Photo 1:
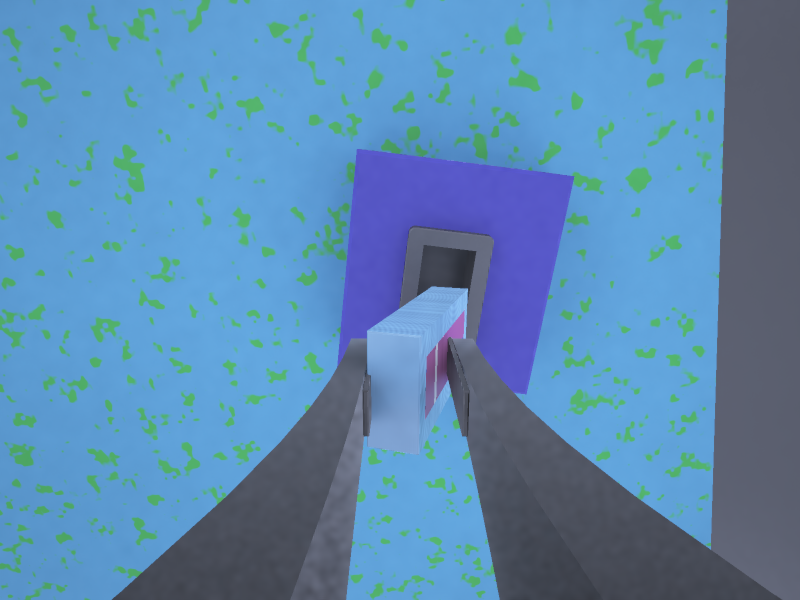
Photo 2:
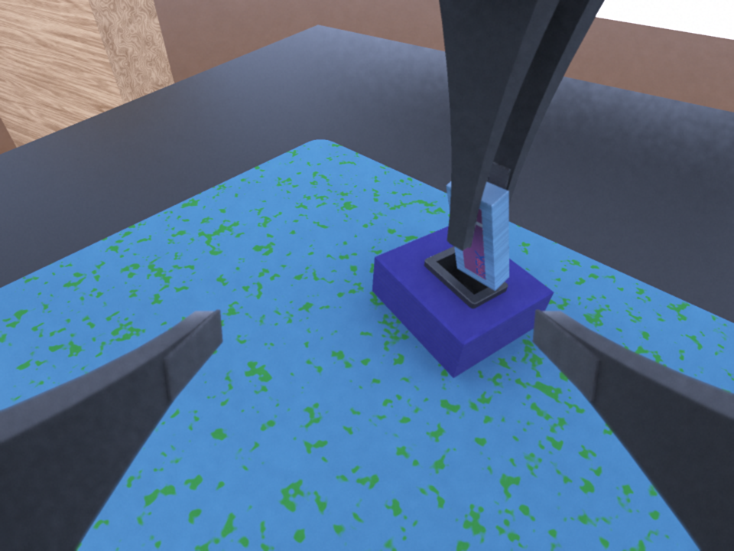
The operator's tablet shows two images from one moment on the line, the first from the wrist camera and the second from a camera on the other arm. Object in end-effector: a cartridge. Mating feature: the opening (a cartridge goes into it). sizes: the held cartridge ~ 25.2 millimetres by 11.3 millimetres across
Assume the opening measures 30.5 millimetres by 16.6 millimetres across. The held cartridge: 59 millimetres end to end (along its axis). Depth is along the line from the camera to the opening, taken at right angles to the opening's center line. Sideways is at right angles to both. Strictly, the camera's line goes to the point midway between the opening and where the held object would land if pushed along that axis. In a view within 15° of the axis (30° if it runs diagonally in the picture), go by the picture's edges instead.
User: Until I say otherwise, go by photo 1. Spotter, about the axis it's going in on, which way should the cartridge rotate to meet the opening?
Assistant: Clockwise

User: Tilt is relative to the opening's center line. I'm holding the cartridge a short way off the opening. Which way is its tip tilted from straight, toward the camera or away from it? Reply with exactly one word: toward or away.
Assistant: away

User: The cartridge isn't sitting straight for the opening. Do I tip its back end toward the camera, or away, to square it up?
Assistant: Away

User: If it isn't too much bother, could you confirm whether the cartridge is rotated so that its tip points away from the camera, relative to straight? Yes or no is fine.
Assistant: Yes

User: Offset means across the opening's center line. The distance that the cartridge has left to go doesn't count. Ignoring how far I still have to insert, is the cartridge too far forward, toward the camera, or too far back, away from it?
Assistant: It's too far back.

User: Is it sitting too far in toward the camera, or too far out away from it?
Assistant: Too far out away from it

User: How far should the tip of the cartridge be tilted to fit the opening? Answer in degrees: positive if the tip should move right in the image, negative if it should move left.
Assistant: -14°

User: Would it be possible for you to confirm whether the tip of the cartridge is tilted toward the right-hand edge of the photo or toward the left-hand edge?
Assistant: It is tilted toward the right-hand edge.

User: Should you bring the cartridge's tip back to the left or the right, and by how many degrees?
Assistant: The left, 14°
